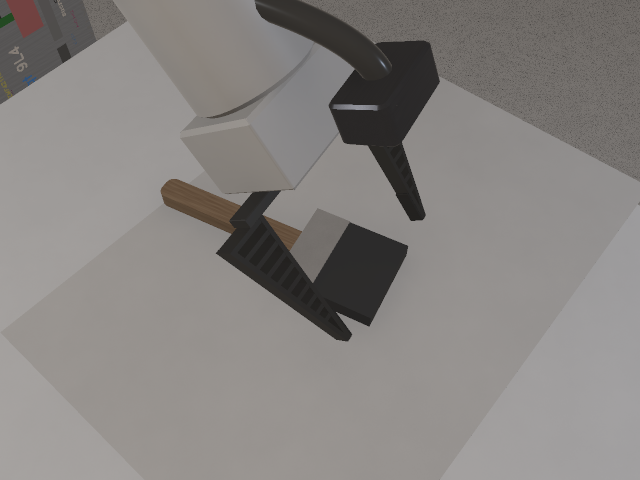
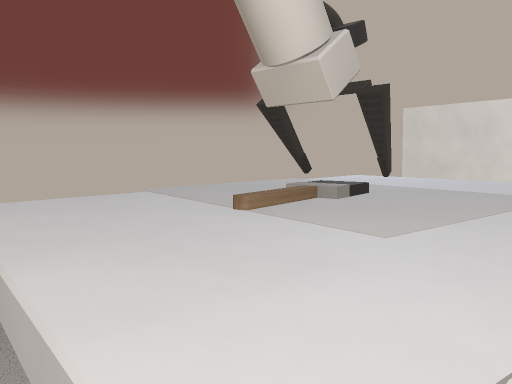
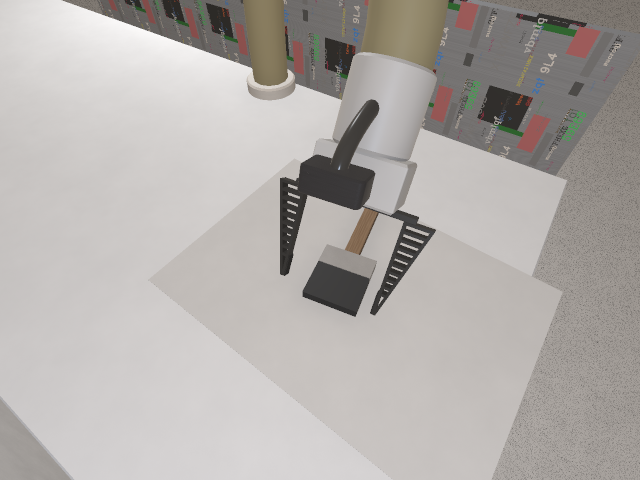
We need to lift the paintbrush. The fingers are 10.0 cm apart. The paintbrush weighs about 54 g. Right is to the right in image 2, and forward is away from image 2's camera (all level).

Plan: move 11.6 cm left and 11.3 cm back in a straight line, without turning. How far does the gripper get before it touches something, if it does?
All the way
